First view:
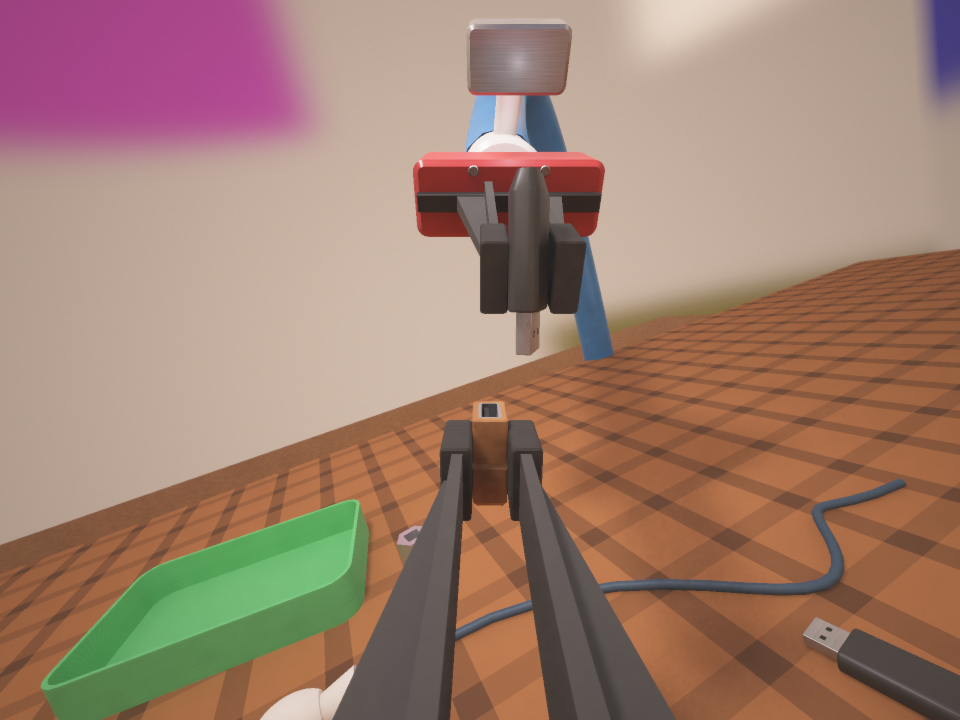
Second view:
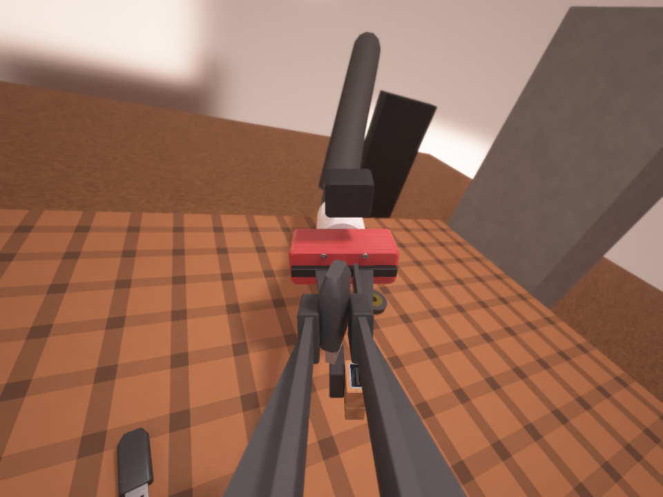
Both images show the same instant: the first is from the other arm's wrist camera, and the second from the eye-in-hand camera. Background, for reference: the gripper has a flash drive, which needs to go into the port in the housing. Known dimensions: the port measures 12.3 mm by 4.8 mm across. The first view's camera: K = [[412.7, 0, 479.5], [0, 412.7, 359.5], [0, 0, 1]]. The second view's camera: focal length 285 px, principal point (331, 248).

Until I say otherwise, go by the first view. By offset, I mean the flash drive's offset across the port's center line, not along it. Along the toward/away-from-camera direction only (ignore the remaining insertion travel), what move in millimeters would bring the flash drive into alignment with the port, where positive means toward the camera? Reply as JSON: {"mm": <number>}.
{"mm": 1.1}
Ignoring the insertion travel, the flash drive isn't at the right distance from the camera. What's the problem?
It's too far from the camera.
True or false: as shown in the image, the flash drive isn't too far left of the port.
True
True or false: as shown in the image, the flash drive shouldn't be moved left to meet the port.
False
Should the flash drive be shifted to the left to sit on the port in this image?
Yes
